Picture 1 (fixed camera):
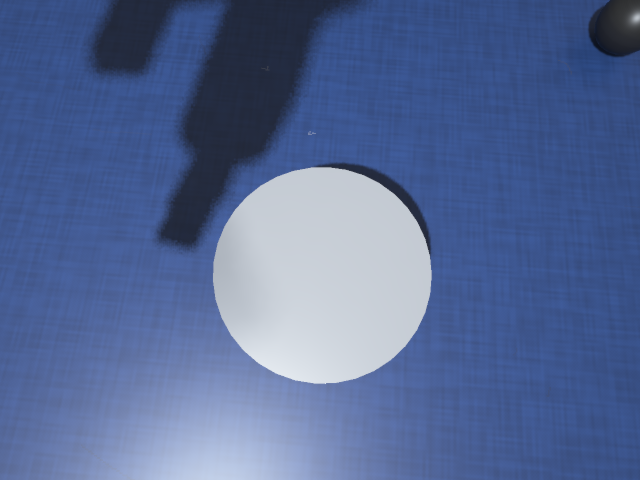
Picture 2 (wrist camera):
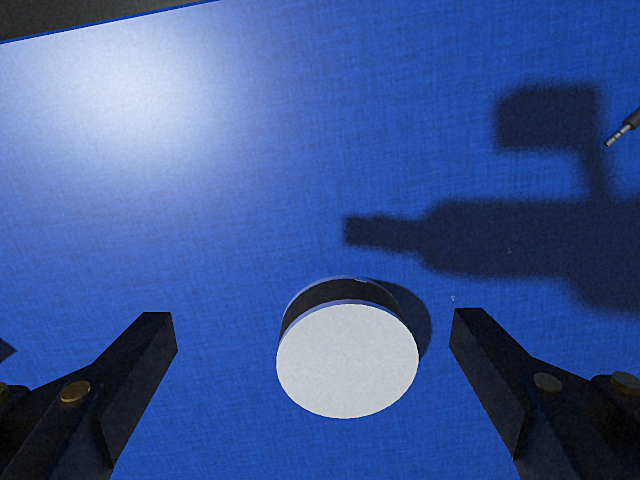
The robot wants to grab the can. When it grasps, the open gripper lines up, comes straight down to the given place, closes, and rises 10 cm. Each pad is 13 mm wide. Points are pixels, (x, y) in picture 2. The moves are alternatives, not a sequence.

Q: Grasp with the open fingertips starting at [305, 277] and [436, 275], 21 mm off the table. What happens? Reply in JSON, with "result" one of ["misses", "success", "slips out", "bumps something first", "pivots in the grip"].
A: {"result": "misses"}

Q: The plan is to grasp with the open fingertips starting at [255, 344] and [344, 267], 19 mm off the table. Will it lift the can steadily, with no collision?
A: No.
